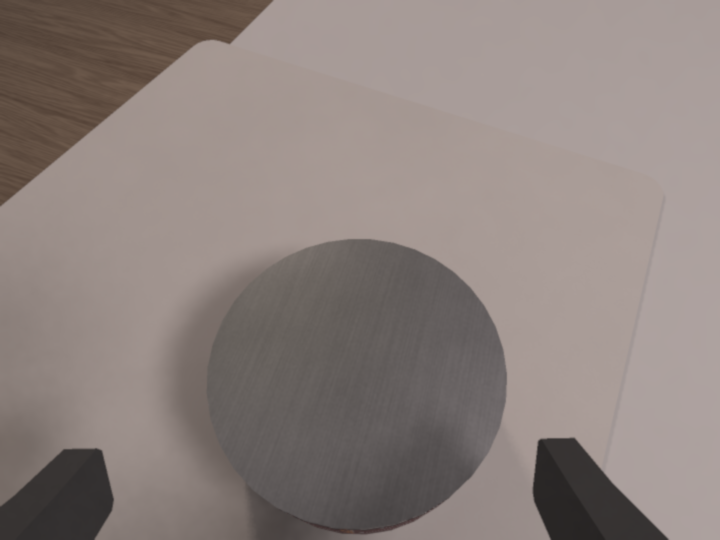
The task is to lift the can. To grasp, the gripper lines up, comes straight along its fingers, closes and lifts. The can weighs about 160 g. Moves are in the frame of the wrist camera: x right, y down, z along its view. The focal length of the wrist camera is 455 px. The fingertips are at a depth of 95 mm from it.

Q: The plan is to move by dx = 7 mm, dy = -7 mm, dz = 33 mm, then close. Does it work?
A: Yes.

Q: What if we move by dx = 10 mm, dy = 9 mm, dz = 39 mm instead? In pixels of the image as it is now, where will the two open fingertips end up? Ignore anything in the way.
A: (214, 444) and (517, 437)

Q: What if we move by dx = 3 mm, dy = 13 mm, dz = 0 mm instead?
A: (122, 535) and (549, 526)
